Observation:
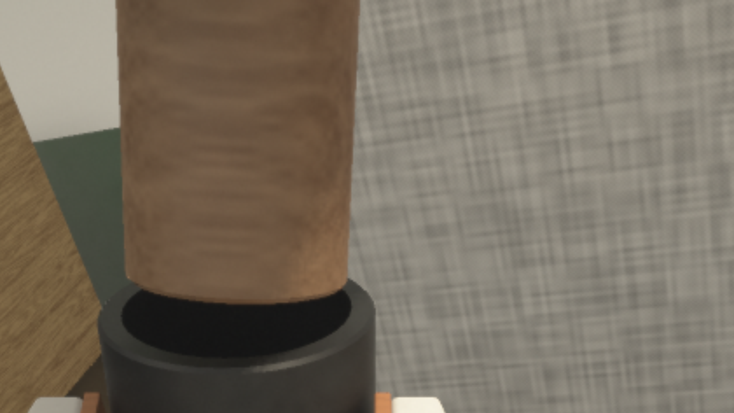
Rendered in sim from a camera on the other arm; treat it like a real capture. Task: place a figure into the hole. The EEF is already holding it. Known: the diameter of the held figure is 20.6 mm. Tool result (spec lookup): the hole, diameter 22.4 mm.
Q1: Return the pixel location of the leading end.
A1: (237, 280)
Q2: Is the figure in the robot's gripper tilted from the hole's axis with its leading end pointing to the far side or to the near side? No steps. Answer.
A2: near side
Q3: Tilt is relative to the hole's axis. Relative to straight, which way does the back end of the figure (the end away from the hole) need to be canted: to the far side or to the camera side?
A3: Camera side
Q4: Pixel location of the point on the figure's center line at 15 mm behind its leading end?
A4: (238, 109)
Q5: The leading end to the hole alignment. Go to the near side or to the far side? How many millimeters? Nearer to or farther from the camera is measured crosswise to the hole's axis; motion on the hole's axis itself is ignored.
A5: 2.2 mm to the far side
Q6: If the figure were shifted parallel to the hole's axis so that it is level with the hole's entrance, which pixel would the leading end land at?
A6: (240, 316)
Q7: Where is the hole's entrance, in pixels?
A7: (237, 307)
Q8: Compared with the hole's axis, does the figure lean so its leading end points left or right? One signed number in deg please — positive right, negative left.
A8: -5
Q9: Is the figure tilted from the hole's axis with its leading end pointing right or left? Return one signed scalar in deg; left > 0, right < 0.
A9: 5
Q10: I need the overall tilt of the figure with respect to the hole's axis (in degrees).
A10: 11
